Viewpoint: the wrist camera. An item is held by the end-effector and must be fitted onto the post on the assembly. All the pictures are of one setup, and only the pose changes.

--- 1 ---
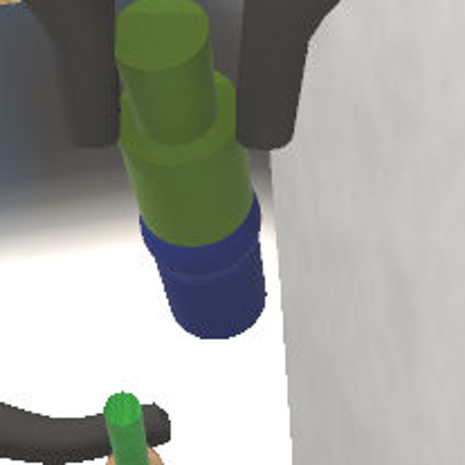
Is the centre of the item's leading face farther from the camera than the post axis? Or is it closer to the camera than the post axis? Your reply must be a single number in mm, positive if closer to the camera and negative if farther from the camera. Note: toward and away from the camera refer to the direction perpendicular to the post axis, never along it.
-13.8
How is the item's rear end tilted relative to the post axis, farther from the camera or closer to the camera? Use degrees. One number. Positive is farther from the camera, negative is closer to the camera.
1
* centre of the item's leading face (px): (217, 297)

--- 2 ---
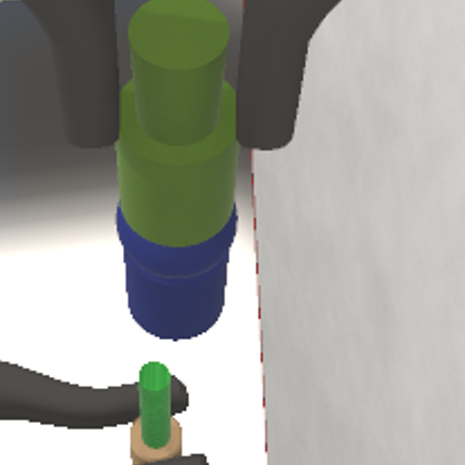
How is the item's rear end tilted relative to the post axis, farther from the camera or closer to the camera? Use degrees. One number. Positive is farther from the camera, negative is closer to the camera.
0
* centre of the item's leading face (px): (175, 298)

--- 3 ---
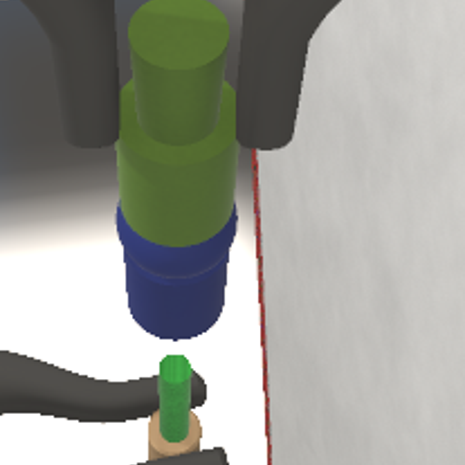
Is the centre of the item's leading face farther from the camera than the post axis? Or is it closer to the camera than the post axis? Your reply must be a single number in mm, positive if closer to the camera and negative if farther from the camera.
0.0
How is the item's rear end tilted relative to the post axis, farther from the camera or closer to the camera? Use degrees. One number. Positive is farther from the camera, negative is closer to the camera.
0
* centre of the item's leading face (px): (175, 298)

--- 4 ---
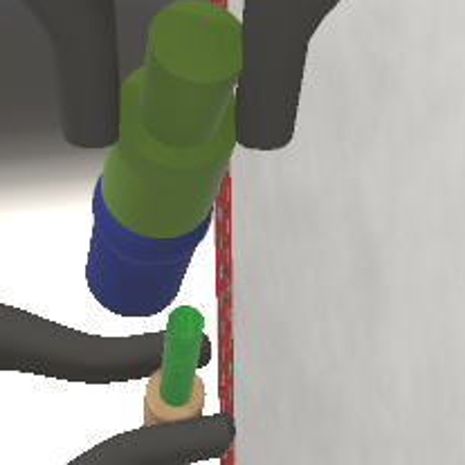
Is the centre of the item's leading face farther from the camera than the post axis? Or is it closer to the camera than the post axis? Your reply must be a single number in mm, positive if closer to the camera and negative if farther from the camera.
-6.3
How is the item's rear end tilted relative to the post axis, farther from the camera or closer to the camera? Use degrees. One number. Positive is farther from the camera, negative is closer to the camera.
-3
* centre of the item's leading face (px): (133, 274)

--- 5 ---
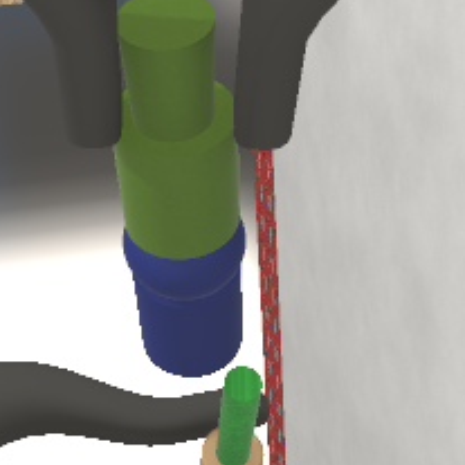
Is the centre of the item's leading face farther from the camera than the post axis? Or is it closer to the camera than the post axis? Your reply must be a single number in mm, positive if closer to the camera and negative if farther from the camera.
-5.7
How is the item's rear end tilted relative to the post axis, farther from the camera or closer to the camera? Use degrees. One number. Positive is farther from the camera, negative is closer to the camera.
8
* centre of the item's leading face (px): (192, 337)

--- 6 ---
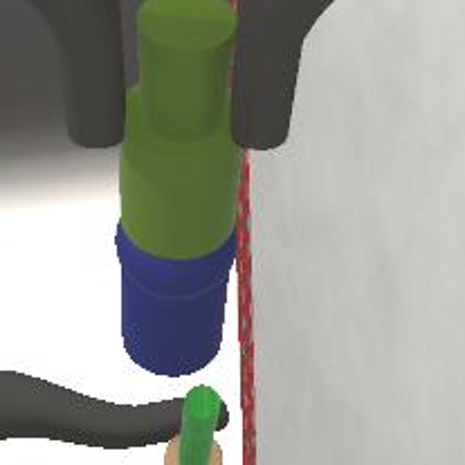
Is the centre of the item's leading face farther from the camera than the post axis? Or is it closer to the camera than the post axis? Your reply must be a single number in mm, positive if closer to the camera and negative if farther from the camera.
-4.4
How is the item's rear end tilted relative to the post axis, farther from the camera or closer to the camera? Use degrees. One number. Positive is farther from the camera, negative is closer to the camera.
11
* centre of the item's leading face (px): (172, 336)

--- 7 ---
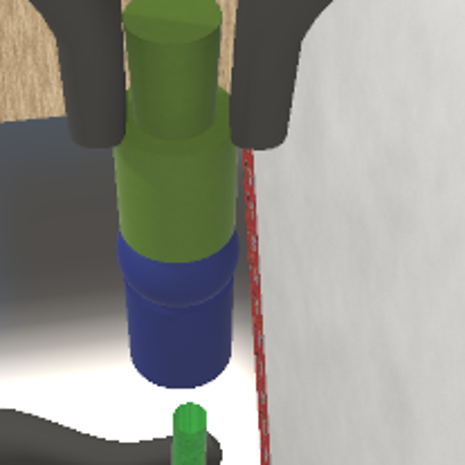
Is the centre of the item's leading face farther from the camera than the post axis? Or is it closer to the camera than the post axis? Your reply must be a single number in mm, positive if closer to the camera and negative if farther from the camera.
0.3
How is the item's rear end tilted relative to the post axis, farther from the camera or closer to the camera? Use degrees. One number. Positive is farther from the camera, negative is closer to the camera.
5
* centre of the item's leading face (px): (180, 350)

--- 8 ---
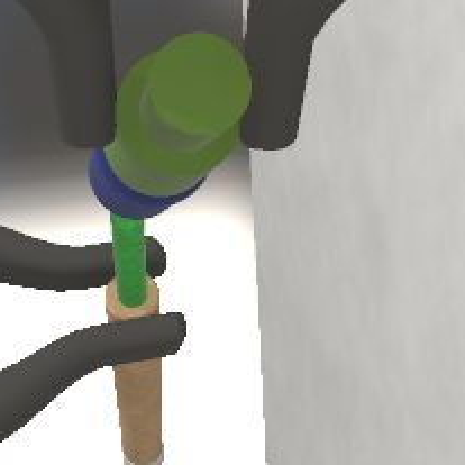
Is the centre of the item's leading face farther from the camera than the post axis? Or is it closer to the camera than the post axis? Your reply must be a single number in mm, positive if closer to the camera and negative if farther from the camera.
1.6
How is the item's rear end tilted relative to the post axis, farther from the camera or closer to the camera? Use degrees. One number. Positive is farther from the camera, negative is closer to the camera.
-27
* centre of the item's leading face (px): (136, 172)
